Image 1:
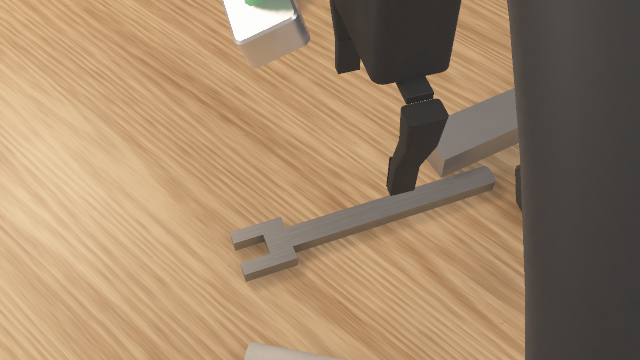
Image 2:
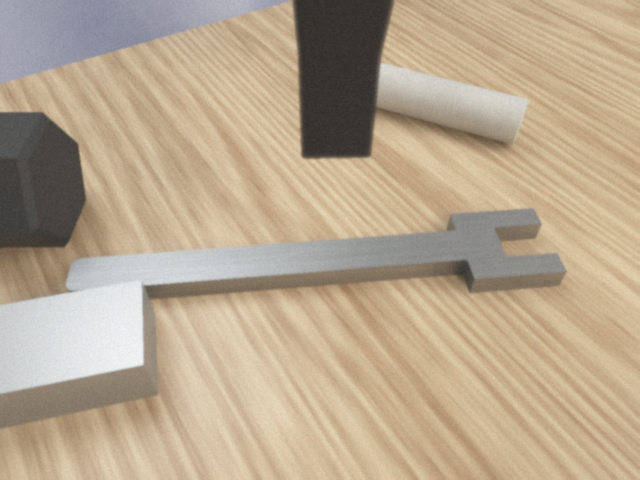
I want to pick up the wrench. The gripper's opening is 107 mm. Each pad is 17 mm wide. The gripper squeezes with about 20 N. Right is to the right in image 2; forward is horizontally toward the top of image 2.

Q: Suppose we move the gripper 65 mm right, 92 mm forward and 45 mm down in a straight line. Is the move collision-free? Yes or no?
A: Yes
